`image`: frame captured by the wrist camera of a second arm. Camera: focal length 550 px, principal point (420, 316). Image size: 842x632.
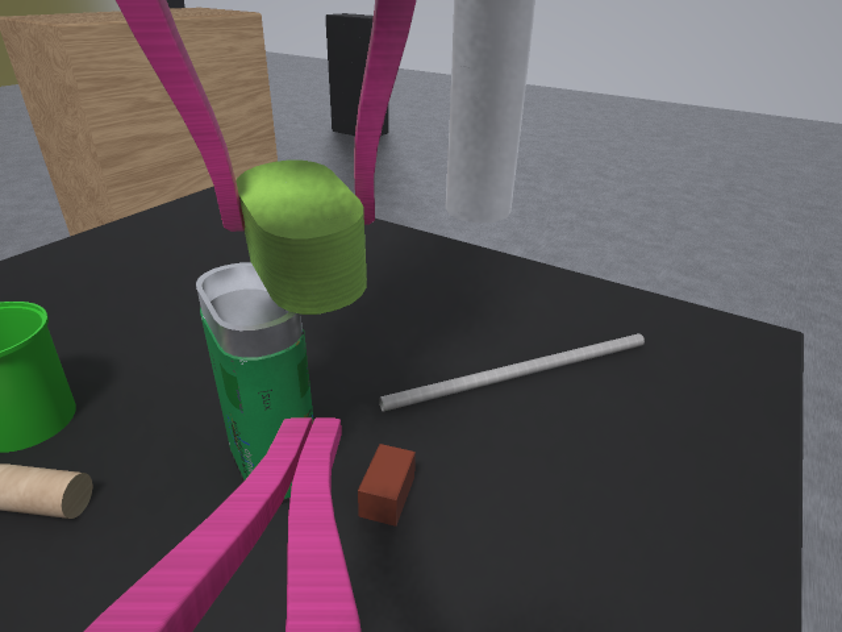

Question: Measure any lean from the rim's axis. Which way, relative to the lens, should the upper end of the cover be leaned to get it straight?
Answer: Away from the lens

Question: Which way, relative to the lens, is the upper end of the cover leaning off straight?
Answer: Toward the lens

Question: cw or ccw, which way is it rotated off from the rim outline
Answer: cw

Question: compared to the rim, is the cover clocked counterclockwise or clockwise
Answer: clockwise

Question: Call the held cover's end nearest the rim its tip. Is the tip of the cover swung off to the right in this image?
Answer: Yes.

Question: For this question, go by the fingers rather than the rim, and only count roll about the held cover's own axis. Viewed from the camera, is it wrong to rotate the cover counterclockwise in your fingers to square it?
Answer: Yes

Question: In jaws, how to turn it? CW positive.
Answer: +21°

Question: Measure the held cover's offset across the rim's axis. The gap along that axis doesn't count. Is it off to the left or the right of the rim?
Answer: right

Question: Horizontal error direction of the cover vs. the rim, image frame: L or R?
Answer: R

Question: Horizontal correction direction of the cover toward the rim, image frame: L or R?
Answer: L

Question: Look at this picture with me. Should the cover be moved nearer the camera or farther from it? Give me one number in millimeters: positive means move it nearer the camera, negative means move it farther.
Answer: +7.5 mm

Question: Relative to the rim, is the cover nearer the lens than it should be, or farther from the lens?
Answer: Farther
